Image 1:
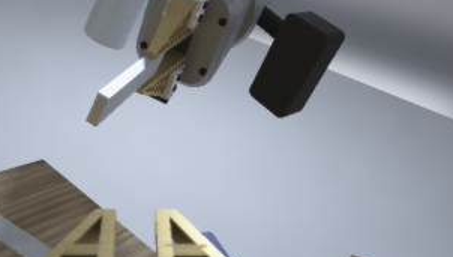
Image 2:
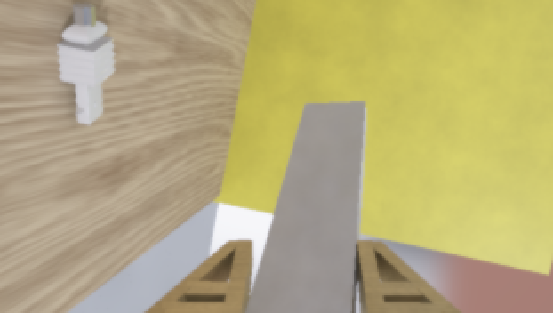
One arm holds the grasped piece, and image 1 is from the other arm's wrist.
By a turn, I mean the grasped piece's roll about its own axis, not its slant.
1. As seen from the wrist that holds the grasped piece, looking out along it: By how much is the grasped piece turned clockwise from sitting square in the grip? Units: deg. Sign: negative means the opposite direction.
-7
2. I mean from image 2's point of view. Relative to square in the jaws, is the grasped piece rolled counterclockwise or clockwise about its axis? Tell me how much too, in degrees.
7° counterclockwise
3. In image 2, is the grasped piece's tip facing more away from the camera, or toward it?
away
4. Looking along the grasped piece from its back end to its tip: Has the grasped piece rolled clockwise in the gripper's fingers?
no
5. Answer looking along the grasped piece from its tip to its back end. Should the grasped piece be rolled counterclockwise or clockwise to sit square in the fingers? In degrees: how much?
7° counterclockwise
